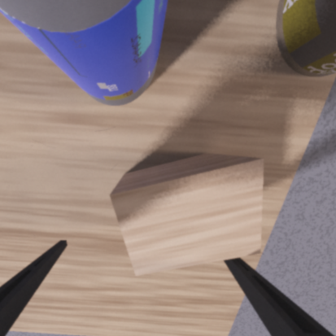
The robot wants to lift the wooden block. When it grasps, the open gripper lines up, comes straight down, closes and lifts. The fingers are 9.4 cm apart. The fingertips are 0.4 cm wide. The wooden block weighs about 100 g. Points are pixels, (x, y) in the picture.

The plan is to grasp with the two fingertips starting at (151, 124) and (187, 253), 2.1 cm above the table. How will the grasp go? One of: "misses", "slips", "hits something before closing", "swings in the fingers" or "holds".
holds
